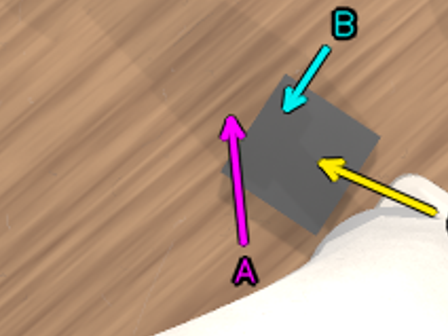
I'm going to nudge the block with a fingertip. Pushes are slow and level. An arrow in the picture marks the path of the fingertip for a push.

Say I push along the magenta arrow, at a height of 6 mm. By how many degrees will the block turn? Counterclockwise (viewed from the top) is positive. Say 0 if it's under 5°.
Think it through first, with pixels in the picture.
The push goes from [243, 242] to [231, 119].
In the picture, it goes mostly up.
The center of mass is at [301, 153].
The push's line passes left of the center of mass.
Pushing up, left of the center of mass, turns it clockwise.
Answer: -37
